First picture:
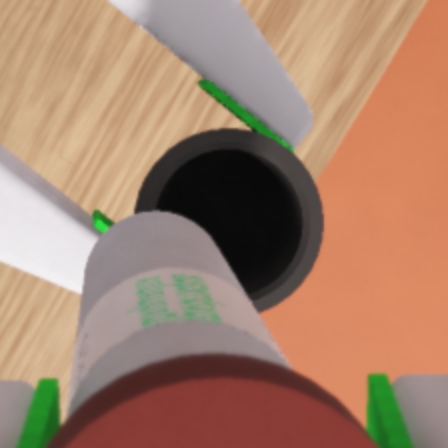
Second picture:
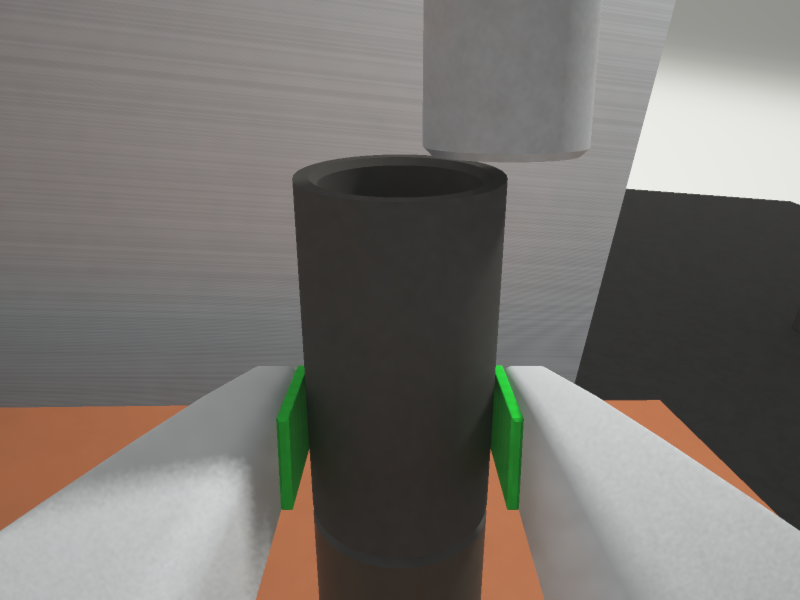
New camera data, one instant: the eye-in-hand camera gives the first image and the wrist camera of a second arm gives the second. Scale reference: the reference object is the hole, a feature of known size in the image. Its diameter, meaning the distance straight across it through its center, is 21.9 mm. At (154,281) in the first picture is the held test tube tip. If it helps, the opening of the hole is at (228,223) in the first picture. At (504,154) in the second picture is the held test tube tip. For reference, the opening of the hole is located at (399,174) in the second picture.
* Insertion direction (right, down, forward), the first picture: [-0.01, -0.08, 1.00]
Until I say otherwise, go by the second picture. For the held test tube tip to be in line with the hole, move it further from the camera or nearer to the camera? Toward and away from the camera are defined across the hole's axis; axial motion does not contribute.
Further
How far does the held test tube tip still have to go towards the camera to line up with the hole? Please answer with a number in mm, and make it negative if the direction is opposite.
-2.2
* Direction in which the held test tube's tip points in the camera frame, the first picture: [-0.08, -0.13, 0.99]
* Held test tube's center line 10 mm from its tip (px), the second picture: (508,69)
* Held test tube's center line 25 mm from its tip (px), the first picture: (161,312)
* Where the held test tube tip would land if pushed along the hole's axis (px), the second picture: (502,180)
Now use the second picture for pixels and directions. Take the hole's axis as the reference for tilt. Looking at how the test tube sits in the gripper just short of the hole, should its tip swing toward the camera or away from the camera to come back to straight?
Its tip should swing 5° away from the camera.
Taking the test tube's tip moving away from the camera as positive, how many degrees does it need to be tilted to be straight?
5°
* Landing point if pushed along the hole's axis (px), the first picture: (155,278)
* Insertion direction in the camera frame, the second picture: [0.00, 0.92, 0.39]
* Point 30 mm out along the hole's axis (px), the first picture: (232,237)
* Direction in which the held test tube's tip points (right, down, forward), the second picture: [0.00, 0.95, 0.30]
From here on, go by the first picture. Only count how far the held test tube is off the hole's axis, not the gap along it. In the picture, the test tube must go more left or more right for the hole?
More right
